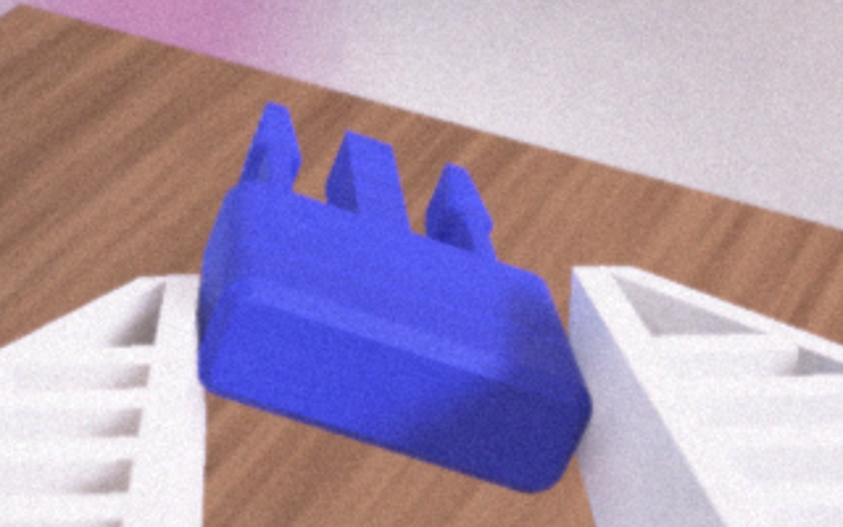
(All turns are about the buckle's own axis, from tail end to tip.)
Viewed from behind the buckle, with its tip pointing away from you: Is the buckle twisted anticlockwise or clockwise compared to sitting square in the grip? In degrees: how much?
Clockwise, 21°
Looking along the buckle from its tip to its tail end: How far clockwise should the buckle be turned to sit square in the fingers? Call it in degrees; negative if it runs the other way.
21
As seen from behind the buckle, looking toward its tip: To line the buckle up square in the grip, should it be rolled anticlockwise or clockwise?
Anticlockwise
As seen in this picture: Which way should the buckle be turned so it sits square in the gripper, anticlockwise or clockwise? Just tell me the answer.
Anticlockwise
